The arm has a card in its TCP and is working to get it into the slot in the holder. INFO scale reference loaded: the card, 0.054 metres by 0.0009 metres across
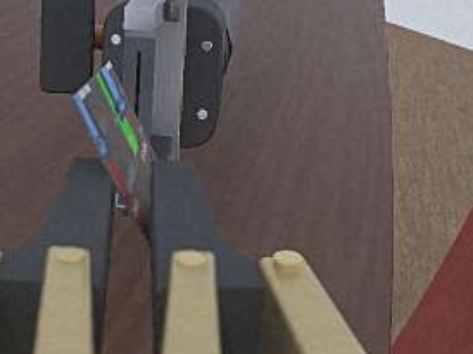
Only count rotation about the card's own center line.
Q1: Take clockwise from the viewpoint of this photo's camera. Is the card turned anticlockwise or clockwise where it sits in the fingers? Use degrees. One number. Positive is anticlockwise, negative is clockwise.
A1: 27.5

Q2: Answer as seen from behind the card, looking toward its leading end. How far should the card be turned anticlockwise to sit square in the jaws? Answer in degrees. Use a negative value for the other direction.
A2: -27.5
